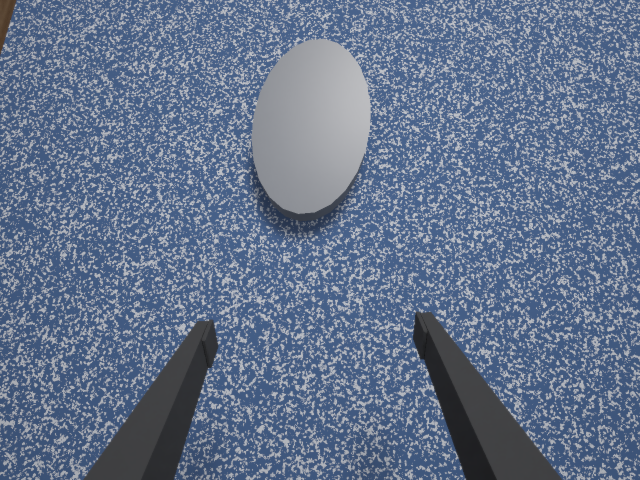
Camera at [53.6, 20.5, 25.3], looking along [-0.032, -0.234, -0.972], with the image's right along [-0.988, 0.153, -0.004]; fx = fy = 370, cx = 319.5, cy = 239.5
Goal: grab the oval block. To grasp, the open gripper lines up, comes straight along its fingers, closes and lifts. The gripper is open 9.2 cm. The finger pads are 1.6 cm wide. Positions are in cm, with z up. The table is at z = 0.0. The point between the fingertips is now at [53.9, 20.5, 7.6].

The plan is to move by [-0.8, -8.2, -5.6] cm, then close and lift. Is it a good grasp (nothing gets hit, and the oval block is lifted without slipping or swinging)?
No.

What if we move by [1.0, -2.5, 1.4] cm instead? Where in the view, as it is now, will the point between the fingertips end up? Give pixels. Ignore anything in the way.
[284, 275]

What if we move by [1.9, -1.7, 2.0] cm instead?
[263, 294]
